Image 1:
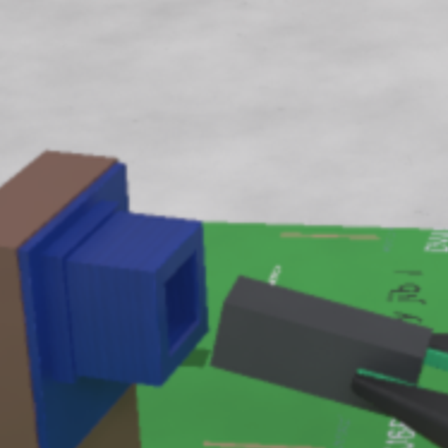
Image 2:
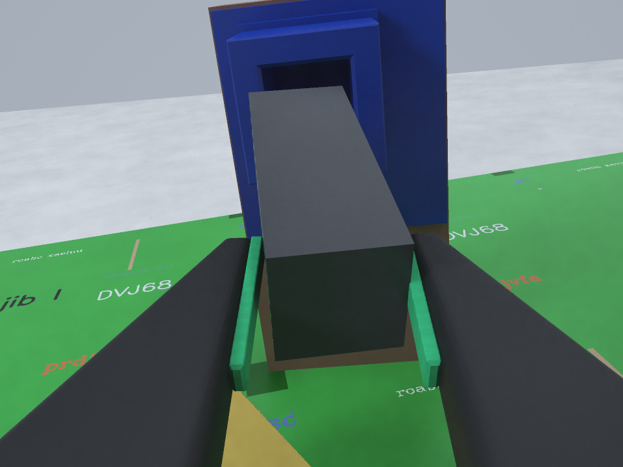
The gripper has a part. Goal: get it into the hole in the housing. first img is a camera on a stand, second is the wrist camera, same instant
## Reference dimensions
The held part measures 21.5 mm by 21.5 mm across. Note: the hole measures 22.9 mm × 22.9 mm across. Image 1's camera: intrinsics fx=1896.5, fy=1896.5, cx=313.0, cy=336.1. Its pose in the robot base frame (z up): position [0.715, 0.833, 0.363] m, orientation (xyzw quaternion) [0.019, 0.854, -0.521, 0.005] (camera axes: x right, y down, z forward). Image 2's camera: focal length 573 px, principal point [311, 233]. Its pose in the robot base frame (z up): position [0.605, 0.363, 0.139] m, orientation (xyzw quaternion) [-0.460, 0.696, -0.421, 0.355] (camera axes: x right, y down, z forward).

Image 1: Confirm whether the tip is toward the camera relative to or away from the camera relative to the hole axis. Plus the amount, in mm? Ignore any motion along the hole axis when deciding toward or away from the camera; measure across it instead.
toward, 1.4 mm
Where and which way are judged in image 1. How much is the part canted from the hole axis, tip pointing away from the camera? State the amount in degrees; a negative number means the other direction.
-13
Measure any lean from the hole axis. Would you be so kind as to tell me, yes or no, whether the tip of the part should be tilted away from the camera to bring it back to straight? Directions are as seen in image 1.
Yes
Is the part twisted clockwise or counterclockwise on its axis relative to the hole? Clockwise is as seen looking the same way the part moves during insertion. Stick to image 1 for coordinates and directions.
clockwise
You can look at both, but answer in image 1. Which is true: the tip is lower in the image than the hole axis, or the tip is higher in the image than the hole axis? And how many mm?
lower, 3.4 mm
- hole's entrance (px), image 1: [183, 303]
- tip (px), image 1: [224, 319]
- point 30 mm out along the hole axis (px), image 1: [276, 315]
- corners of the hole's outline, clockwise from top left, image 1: [195, 253], [199, 320], [170, 353], [165, 284]
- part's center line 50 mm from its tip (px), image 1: [384, 365]
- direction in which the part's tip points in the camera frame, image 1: [-0.96, -0.27, 0.08]
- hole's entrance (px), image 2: [310, 109]
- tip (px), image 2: [297, 132]
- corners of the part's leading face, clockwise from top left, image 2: [248, 92], [342, 85], [341, 167], [255, 174]
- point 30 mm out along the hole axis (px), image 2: [306, 137]
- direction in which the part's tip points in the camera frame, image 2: [-0.13, -0.58, 0.80]
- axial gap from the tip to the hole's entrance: 14.5 mm
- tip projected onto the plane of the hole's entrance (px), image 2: [300, 119]
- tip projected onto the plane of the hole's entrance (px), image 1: [179, 314]
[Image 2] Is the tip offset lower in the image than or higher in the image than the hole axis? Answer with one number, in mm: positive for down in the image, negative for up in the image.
2.6
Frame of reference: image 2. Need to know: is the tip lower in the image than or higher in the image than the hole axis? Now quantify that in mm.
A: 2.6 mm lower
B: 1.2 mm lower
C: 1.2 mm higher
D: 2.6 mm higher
A
